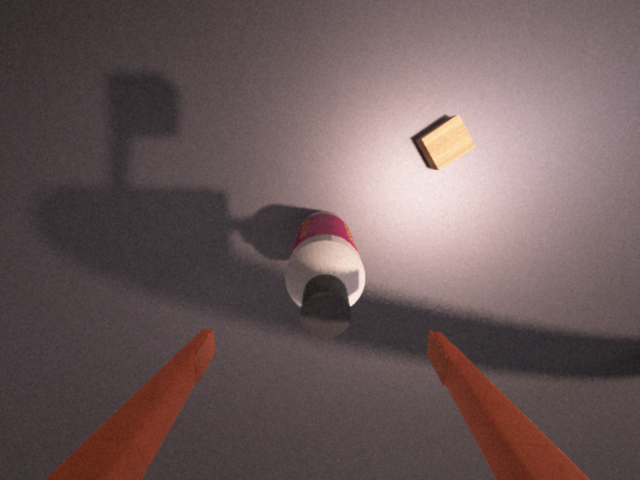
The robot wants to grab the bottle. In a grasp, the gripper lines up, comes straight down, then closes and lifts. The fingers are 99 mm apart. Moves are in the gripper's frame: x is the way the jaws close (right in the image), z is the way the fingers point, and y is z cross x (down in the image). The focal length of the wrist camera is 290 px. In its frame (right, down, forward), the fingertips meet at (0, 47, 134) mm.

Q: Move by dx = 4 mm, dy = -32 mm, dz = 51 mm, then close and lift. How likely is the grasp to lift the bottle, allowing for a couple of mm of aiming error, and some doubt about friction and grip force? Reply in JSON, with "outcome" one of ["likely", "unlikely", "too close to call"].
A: {"outcome": "unlikely"}

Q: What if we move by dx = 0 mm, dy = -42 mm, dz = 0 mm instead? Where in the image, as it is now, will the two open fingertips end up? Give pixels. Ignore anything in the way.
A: (205, 253) and (438, 255)

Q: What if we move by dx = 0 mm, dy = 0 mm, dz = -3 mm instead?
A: (211, 344) and (430, 347)

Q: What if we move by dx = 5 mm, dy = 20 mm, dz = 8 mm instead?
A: (233, 363) and (428, 366)

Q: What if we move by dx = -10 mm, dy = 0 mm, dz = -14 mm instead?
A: (178, 360) and (415, 363)

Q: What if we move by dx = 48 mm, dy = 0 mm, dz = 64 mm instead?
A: (318, 283) and (465, 285)

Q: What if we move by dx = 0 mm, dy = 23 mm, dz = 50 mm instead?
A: (245, 324) and (397, 326)

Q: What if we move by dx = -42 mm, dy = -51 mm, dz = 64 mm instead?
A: (177, 208) and (334, 209)

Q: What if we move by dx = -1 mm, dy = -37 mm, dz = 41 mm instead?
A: (232, 238) and (407, 240)
